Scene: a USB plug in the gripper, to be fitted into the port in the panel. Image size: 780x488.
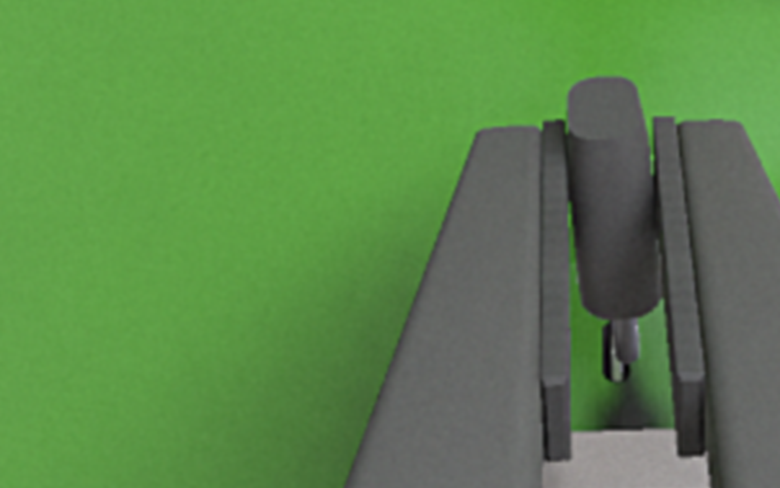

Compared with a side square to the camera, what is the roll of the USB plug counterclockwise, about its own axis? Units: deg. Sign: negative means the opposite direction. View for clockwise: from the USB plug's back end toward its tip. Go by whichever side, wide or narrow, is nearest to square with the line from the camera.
-2
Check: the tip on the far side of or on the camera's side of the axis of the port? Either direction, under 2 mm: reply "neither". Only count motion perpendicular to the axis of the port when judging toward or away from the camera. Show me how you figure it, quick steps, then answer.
Tip at (626, 335), port at (616, 350)
Gap along the axis ≈ 3.3 mm
Pushed straight in, it lands at (627, 359)
Its miss has a component of 10.0 px towards the camera
Scale that way ≈ 7.34 px/mm
Offset = 10.0 / 7.34 = 1.4 mm
Answer: neither
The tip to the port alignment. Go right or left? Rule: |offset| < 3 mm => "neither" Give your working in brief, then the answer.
Tip at (626, 335), port at (616, 350)
Gap along the axis ≈ 3.3 mm
Pushed straight in, it lands at (627, 359)
Its miss has a component of 11.0 px right
Scale that way ≈ 9.84 px/mm
Offset = 11.0 / 9.84 = 1.1 mm
Answer: neither
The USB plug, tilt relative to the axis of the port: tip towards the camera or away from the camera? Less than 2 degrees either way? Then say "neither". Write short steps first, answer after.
Tip at (626, 335)
20 mm back along its center line: (610, 173)
If it were straight, that would be at (617, 175)
The difference has a component of 3.0 px away from the camera
At about 6.77 px/mm, that's 3.0 / 6.77 = 0.4 mm
Its back end leans asin(0.4 / 20) = 1° that way, so its tip points towards the camera
Answer: neither
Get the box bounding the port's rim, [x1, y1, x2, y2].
[601, 319, 630, 382]
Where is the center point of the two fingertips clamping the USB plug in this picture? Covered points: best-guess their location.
(609, 152)
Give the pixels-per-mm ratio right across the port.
9.8
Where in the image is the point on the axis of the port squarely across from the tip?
(614, 326)
